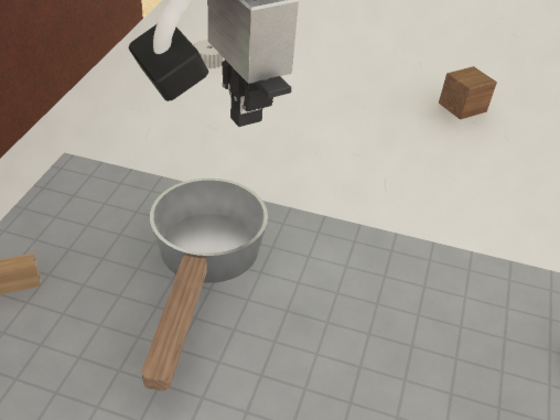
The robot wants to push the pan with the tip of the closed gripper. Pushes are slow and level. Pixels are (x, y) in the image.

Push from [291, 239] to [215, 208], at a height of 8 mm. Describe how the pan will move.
It slides, and turns counterclockwise by about 60° (seen from above).
